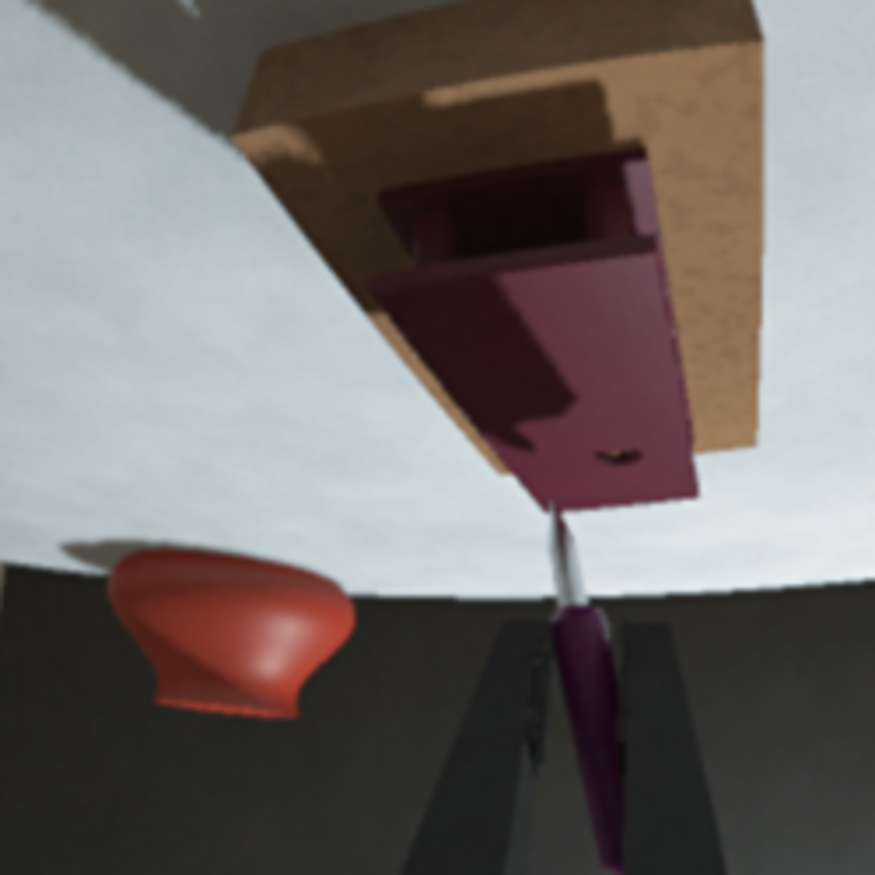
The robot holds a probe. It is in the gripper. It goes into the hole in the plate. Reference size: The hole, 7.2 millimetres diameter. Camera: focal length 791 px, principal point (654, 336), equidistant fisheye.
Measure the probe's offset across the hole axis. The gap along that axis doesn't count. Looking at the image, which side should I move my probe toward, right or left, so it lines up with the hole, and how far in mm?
Right, 11 mm
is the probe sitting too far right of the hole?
no
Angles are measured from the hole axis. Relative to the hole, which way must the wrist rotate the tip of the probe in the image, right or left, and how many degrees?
Right, 8 degrees
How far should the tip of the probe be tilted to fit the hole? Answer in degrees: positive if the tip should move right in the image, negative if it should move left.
+8°
